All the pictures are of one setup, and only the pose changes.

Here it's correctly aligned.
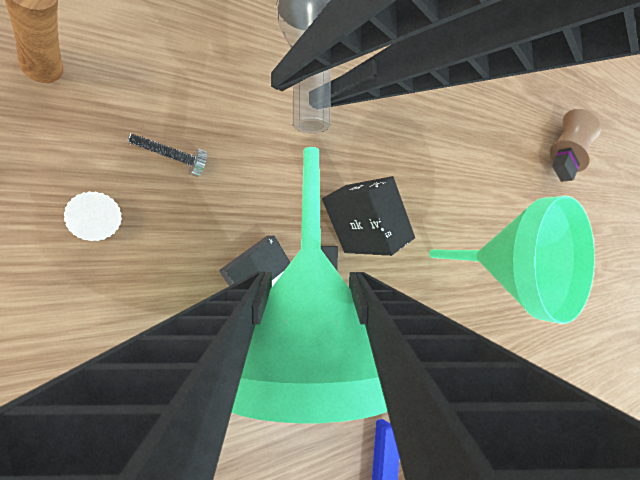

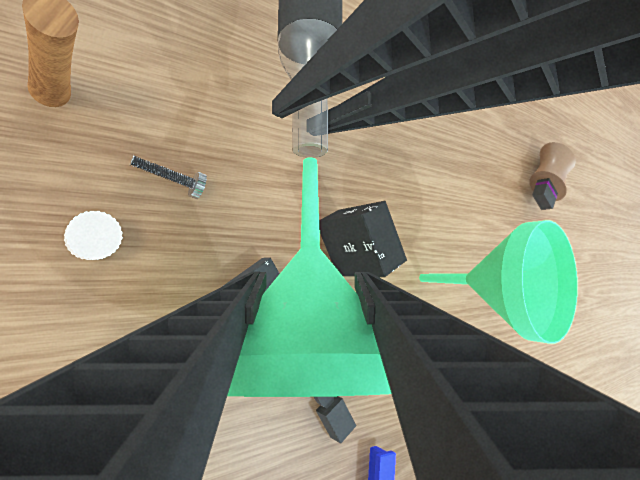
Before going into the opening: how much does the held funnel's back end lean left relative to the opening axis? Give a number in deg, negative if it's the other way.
0

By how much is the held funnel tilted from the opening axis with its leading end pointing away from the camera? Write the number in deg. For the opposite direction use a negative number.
9
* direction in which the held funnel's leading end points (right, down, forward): [-0.01, -0.94, 0.34]

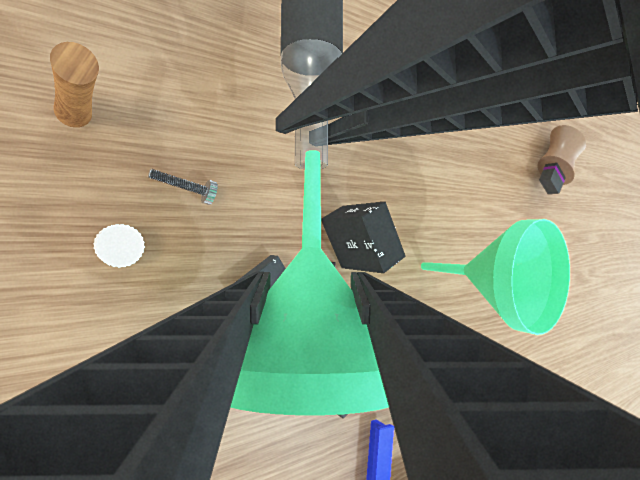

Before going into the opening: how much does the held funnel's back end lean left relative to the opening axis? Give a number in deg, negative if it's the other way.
0

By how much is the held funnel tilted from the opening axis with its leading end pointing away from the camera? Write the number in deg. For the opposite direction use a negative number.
5
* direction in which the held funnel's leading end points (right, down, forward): [0.01, -0.98, 0.20]

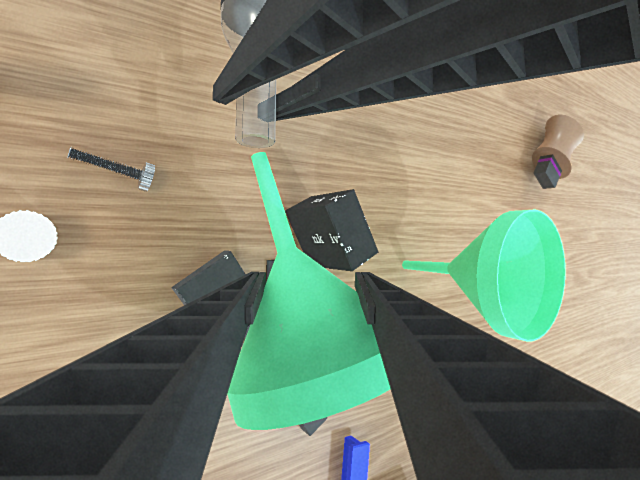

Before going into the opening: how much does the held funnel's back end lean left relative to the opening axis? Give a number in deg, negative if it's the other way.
-17

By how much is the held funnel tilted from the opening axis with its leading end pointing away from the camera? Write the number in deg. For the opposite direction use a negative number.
3
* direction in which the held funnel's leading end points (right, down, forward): [-0.30, -0.95, 0.12]

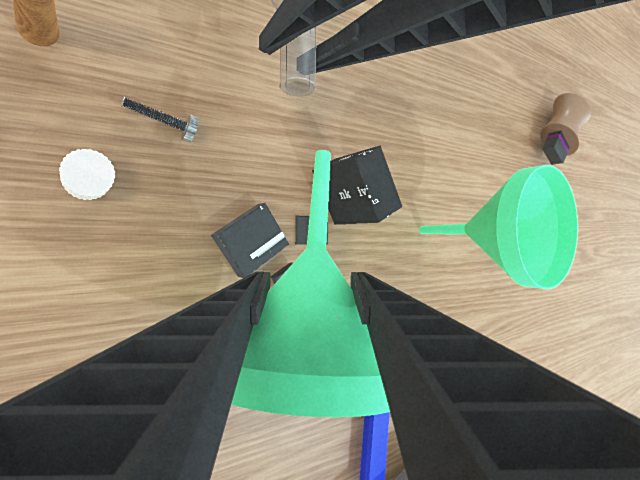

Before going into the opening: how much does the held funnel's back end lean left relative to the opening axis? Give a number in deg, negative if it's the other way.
4

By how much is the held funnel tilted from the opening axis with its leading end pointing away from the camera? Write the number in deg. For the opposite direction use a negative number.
4
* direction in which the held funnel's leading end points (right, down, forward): [0.07, -0.98, 0.19]

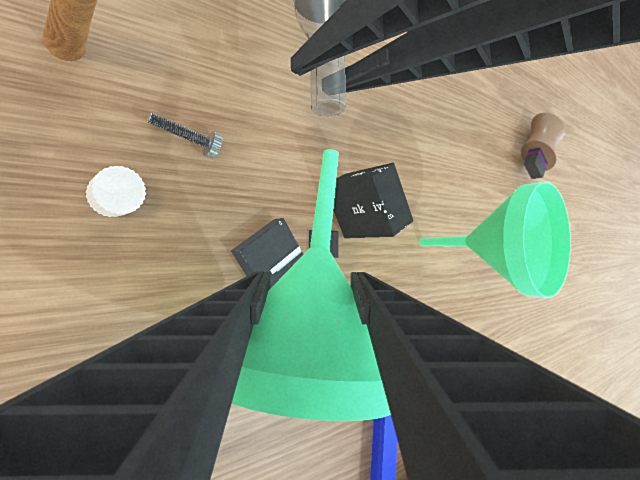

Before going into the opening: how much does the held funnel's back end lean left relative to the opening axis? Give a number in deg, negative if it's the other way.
8

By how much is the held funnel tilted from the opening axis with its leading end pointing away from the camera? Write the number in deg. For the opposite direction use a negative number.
1
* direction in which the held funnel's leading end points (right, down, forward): [0.12, -0.98, 0.16]

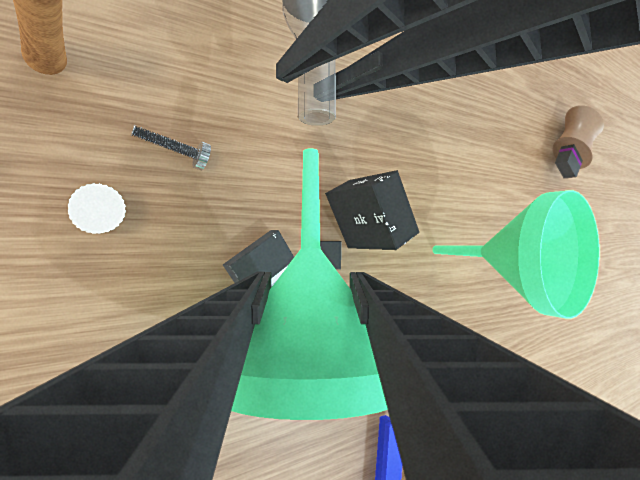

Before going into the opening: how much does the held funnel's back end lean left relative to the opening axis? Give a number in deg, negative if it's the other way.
0

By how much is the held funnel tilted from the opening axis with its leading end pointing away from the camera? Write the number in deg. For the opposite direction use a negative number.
2
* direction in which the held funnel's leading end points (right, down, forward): [0.00, -0.99, 0.16]

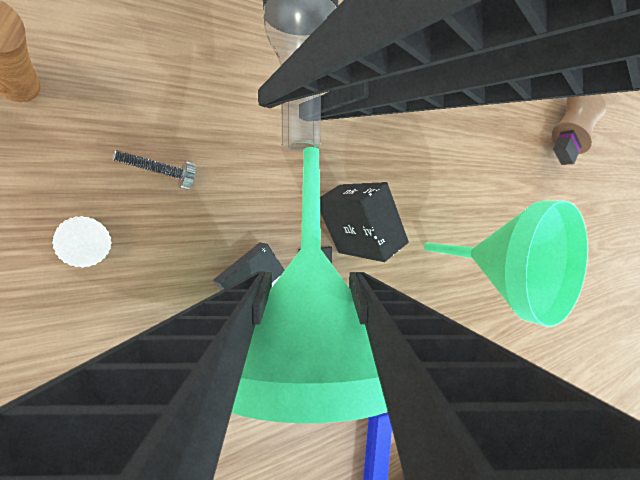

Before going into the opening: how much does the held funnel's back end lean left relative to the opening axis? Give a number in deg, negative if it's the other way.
1

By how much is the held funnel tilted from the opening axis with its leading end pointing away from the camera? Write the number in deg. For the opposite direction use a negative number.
6
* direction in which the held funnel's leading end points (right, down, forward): [0.00, -0.99, 0.12]
